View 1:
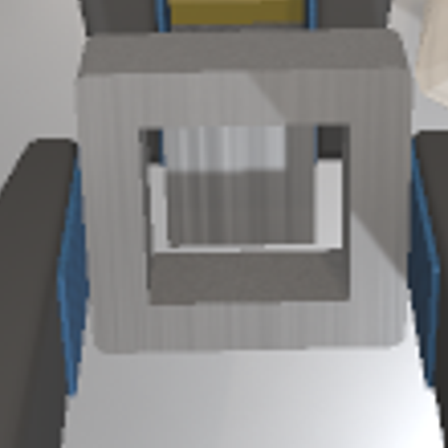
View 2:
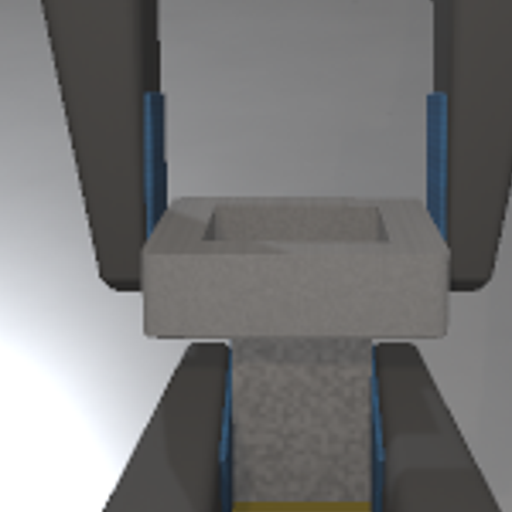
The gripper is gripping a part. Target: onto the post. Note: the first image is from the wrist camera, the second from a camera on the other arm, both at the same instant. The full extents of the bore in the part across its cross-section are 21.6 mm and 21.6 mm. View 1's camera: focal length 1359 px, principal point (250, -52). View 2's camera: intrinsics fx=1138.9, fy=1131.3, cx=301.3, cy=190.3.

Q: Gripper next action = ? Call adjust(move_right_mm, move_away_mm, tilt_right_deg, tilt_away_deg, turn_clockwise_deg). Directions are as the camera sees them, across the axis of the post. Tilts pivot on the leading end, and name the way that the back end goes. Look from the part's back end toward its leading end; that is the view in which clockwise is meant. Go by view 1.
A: adjust(-0.7, 1.8, 0, 0, 0)
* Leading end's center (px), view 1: (245, 169)
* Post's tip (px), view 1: (240, 182)
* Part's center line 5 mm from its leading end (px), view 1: (246, 193)
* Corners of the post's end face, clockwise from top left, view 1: (162, 118), (314, 114), (314, 244), (168, 247)
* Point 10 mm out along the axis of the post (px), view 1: (240, 232)
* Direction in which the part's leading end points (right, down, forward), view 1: [-0.01, -0.37, 0.93]
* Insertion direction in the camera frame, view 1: [-0.01, -0.37, 0.93]
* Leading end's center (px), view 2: (296, 297)
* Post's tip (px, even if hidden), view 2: (301, 295)
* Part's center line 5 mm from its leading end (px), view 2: (296, 259)
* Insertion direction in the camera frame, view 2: [0.00, 0.98, 0.18]
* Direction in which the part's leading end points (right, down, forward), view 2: [0.00, 0.98, 0.18]
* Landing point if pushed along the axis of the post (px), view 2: (296, 299)
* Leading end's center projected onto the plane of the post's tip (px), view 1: (245, 168)
